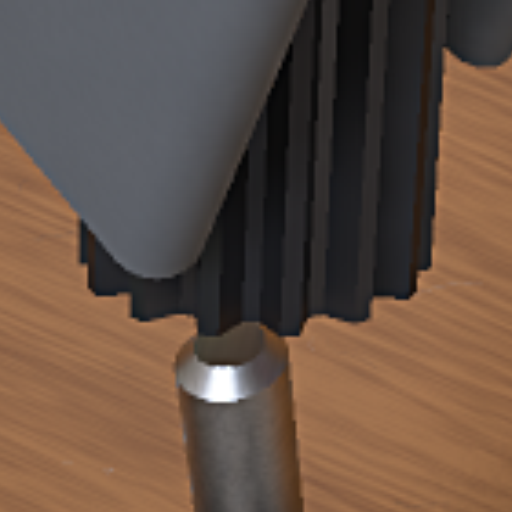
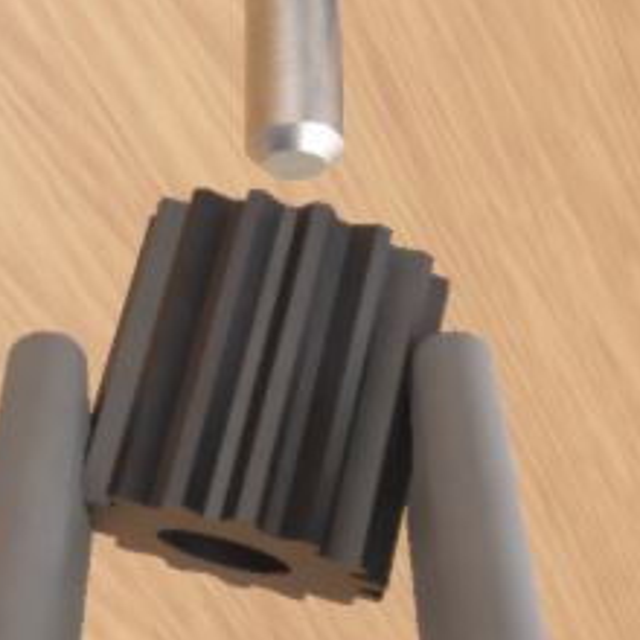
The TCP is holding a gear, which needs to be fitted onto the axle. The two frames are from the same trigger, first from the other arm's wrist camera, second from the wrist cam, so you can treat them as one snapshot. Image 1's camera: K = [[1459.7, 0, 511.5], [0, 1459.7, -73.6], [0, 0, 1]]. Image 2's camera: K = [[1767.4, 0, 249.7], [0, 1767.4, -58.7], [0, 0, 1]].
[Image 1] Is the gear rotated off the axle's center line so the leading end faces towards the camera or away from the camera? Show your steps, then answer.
If it were straight, the gear would be seen about 51° from end-on
It's seen about 65° from end-on
Its rear end leans 65 - 51 = 14° away from the camera, so its leading end points towards the camera
Answer: Towards

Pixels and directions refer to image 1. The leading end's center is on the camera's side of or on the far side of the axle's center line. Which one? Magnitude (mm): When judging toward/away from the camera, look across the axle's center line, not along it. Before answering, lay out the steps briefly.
Image 1: leading end at (258, 255), axle at (229, 342)
Image 2: leading end at (298, 255), axle at (295, 165)
Let g be the gap along the axis, d the offset away from image 1's camera, and s the offset to the right in image 1
s ≈ 2.7 mm
In image 1 it looks 5.5 mm out along the axis: 0.75 g + 0.66 d - 0.01 s = 5.5
In image 2 it looks 0.1 mm across the axis (right is positive): -0.63 d - 0.78 s = 0.1
Solving: g = 10.5 mm, d = -3.5 mm
Answer: Camera's side, 3.5 mm

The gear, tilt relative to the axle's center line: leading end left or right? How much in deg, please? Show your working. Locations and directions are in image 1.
Leading end at (258, 255)
10 mm back along its center line: (264, 118)
If it were straight, that would be at (246, 135)
The difference has a component of 19.9 px right
At about 15.12 px/mm, that's 19.9 / 15.12 = 1.3 mm
Its rear end leans asin(1.3 / 10) = 7° that way, so its leading end points left
Answer: Left, 7 degrees

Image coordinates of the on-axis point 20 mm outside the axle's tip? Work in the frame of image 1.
(203, 118)

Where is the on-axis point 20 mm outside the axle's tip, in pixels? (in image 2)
(299, 393)

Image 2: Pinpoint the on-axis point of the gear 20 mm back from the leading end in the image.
(234, 510)

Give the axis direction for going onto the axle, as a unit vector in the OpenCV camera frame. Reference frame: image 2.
[0.00, -0.80, 0.60]

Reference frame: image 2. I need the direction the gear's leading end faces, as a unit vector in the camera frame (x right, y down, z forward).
[0.25, -0.84, 0.49]

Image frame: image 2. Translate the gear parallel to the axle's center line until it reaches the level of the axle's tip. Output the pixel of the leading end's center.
(296, 137)

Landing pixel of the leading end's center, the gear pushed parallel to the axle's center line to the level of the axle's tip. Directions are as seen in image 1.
(270, 370)

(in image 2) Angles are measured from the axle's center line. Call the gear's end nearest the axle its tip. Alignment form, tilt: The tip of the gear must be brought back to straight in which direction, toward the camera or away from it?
The tip must be brought back 6° away from the camera.

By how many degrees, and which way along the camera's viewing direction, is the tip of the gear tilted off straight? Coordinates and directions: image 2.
6° toward the camera
